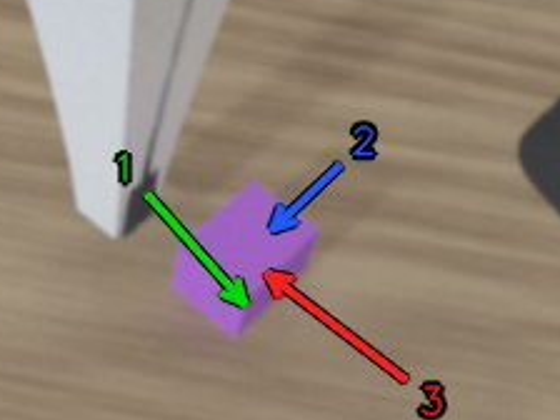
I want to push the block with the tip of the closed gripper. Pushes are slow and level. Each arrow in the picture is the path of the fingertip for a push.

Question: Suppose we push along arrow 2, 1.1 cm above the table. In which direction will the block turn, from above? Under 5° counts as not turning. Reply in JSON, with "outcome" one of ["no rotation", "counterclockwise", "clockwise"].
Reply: {"outcome": "no rotation"}
